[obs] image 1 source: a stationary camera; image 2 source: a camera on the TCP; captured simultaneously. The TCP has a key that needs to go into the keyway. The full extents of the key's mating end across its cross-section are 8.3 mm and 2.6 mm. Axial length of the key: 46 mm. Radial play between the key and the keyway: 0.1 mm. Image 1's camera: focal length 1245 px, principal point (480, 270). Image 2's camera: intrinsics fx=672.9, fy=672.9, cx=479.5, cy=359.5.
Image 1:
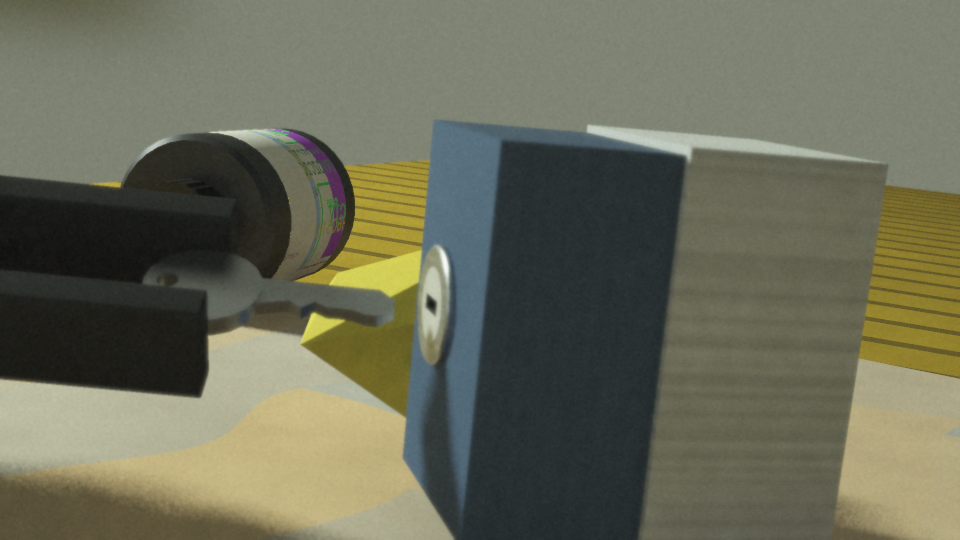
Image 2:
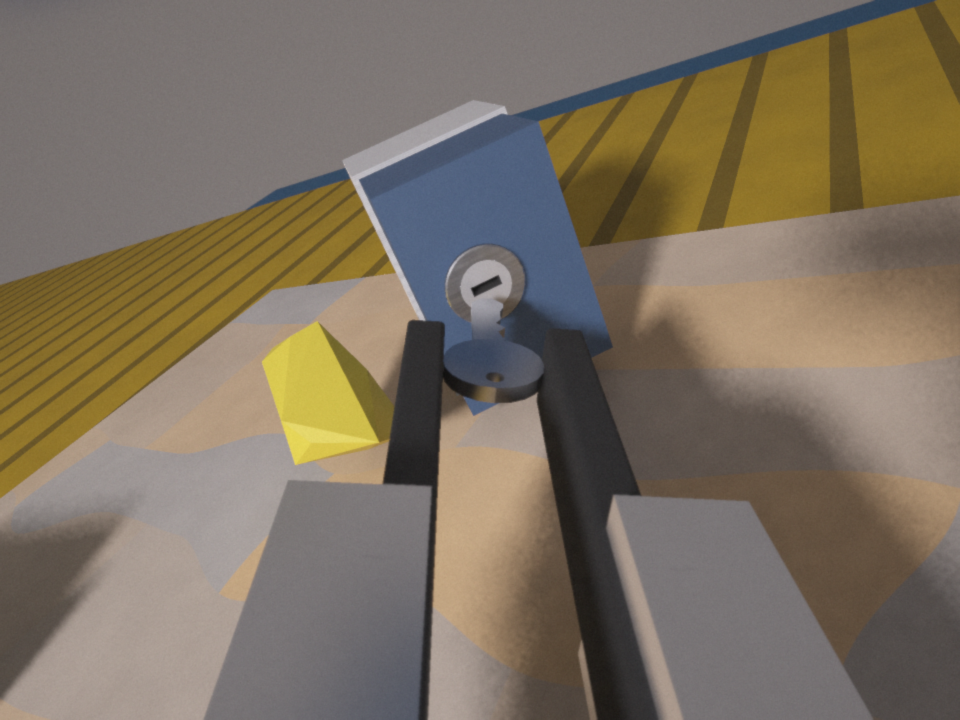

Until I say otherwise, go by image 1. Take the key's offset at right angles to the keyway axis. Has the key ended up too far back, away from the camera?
Yes

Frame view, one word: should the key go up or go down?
up

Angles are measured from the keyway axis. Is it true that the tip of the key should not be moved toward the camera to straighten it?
Yes

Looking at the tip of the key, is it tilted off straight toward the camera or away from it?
Toward

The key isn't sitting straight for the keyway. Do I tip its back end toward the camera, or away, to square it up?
Toward

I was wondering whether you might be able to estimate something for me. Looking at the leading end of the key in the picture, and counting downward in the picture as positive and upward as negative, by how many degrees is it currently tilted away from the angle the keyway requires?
+3°
